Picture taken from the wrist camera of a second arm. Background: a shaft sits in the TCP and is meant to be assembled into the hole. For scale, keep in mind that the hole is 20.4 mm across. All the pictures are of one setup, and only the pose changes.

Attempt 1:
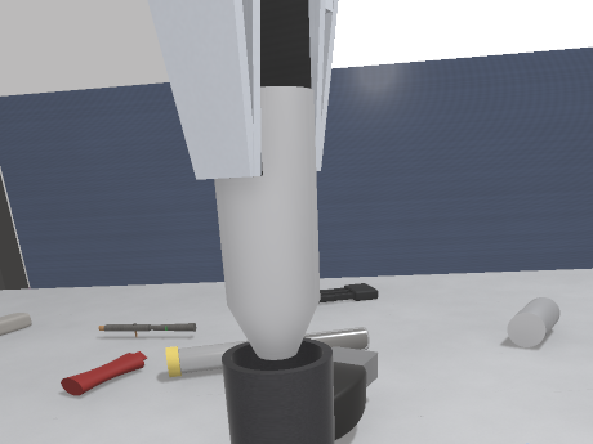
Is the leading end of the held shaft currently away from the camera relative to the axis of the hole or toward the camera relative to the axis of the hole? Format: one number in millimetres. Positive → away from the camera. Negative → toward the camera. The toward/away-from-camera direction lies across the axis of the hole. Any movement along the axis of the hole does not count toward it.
0.0
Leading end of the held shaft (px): (277, 353)
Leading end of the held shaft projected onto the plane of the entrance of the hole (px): (277, 353)
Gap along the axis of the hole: 0.2 mm

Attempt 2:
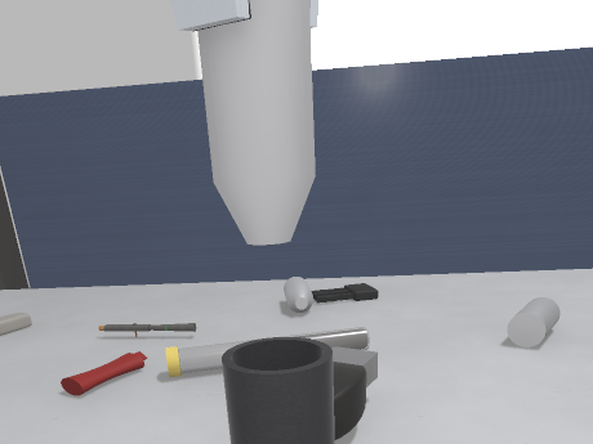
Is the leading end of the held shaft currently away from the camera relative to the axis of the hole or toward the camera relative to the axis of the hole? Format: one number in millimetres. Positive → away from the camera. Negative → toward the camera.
-0.3
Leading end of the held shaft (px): (268, 241)
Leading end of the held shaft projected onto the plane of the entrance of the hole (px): (276, 354)
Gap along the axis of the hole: 24.1 mm

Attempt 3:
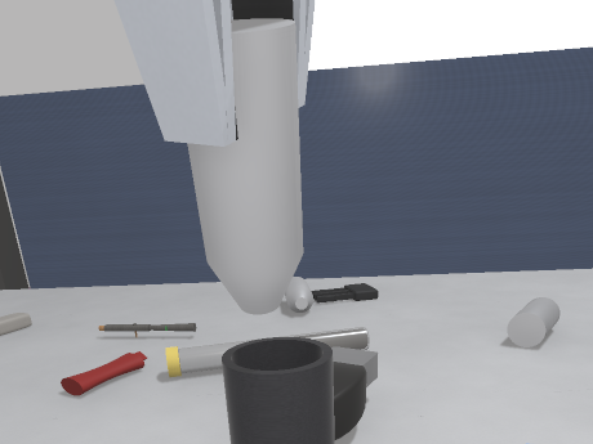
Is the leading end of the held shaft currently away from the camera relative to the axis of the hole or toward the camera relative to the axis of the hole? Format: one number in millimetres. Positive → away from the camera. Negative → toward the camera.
+3.3
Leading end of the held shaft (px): (259, 303)
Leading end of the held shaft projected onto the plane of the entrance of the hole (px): (263, 349)
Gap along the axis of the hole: 10.7 mm

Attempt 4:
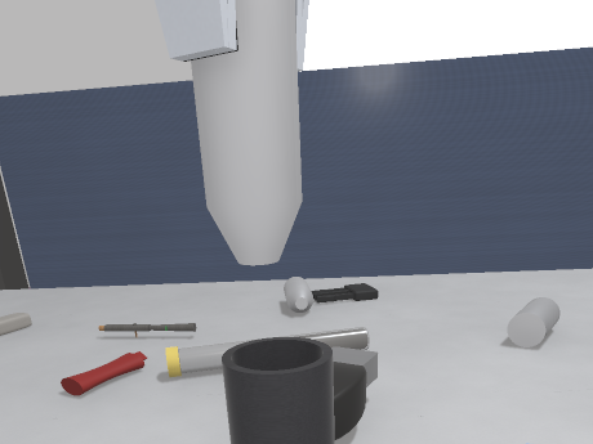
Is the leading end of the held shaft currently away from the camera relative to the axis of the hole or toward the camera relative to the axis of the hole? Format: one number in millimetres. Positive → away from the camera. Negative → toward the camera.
+5.8
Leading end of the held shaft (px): (258, 261)
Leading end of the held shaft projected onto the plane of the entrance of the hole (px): (265, 346)
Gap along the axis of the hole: 19.4 mm

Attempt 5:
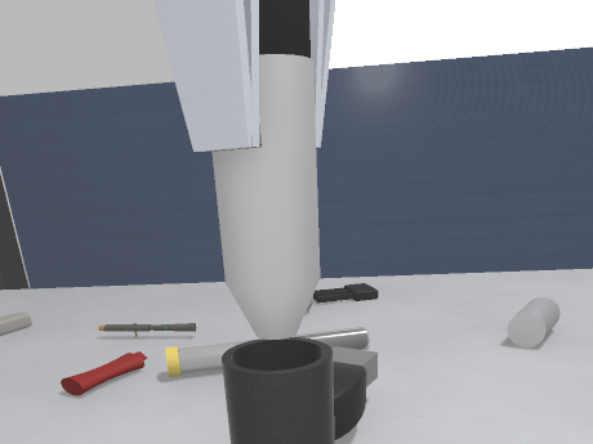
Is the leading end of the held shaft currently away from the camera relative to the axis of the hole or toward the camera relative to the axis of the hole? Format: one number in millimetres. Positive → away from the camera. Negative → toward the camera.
-0.1
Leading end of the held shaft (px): (276, 333)
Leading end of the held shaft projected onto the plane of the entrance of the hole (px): (277, 353)
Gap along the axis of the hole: 4.7 mm
